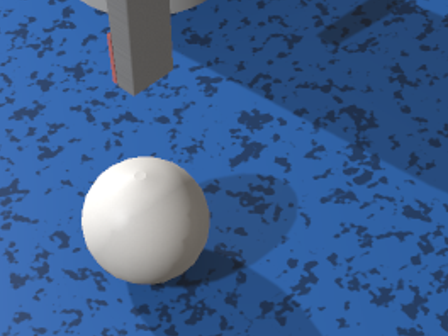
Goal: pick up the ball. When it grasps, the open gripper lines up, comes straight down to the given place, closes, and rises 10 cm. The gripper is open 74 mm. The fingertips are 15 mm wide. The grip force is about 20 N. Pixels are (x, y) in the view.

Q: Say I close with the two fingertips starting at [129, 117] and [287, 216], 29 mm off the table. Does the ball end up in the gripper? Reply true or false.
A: false
